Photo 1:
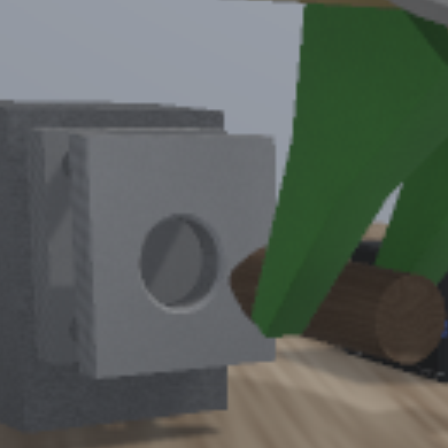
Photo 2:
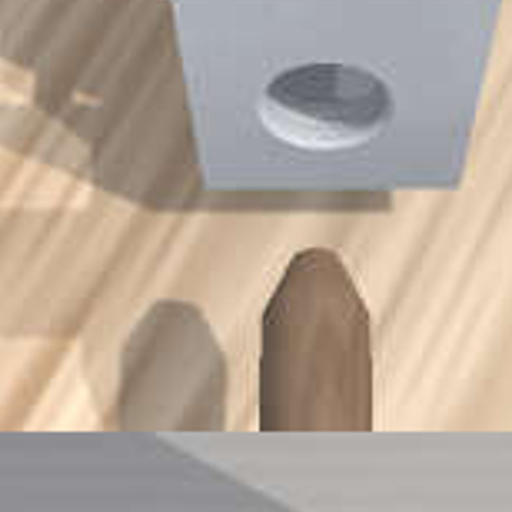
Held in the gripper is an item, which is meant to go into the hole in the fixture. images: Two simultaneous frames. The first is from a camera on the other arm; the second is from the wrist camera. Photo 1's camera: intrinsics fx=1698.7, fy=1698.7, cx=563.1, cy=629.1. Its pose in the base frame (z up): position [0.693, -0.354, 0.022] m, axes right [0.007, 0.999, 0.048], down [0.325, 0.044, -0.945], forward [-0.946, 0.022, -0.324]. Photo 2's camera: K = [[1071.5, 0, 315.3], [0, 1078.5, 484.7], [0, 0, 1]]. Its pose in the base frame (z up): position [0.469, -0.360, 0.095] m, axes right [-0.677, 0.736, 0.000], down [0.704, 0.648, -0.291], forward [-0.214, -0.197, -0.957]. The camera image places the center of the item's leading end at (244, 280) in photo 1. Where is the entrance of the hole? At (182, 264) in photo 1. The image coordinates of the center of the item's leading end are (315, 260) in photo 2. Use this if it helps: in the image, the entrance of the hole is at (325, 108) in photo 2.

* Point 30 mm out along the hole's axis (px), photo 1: (286, 288)
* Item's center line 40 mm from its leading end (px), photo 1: (402, 317)
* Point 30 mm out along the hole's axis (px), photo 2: (326, 339)
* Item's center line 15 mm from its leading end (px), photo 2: (315, 382)
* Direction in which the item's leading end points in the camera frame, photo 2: [0.00, -0.96, 0.29]
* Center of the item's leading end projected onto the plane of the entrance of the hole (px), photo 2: (315, 108)
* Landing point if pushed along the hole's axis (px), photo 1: (176, 264)
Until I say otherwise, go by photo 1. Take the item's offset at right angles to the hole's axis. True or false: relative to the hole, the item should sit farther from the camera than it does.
True
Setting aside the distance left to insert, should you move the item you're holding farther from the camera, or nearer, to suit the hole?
Farther
